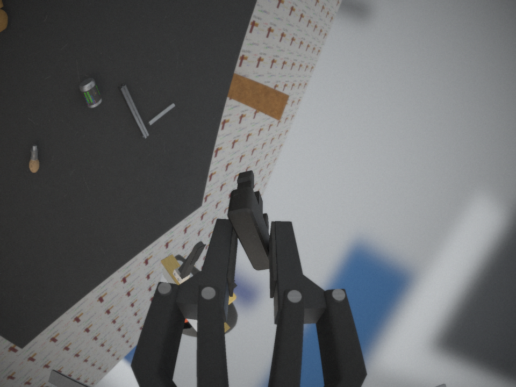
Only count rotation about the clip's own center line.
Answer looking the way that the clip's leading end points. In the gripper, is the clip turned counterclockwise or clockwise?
Counterclockwise

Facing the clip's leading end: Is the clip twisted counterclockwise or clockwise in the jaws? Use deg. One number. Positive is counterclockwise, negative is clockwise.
-17.6

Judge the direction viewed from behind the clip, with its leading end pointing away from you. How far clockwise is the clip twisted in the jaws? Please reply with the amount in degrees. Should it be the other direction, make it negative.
-17.6
